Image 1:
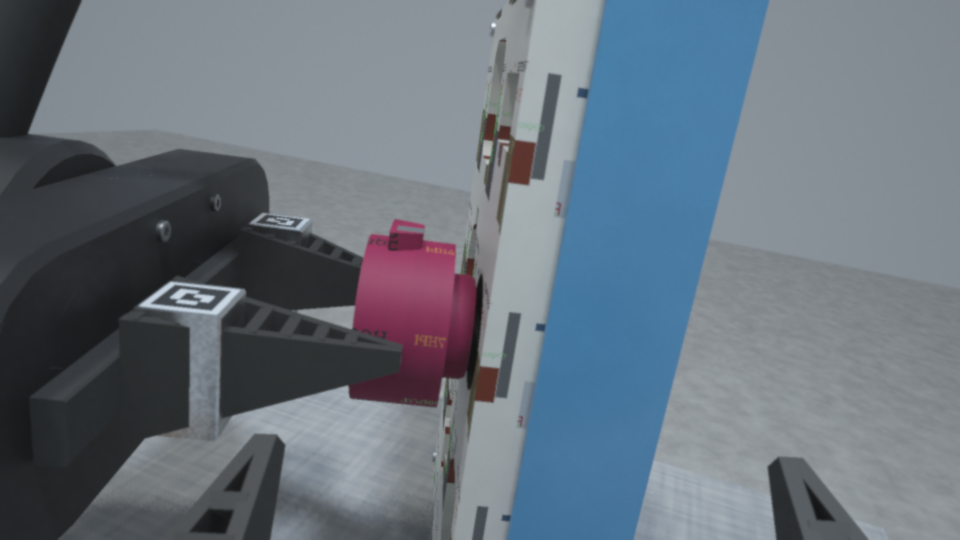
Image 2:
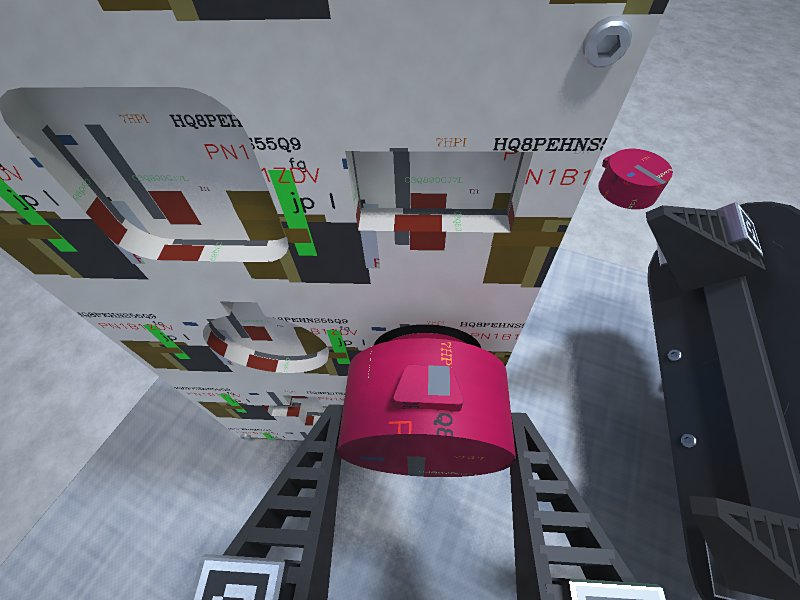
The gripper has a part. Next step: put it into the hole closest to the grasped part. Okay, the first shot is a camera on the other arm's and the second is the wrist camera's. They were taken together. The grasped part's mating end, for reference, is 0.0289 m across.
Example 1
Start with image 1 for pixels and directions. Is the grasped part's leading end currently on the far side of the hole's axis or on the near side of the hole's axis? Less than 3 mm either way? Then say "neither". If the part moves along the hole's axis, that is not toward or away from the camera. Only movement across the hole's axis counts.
neither
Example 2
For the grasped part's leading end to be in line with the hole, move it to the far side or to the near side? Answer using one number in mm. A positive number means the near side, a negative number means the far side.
0
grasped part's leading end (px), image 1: (468,327)
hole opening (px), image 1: (474,331)
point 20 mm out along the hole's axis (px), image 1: (402,323)
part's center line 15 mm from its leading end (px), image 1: (414,321)
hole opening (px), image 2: (426,352)
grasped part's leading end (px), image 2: (426,355)
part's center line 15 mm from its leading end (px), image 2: (426,404)
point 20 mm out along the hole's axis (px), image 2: (426,417)
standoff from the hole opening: 2 mm
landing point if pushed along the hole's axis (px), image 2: (427,350)
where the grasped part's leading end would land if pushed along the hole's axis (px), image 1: (475,328)
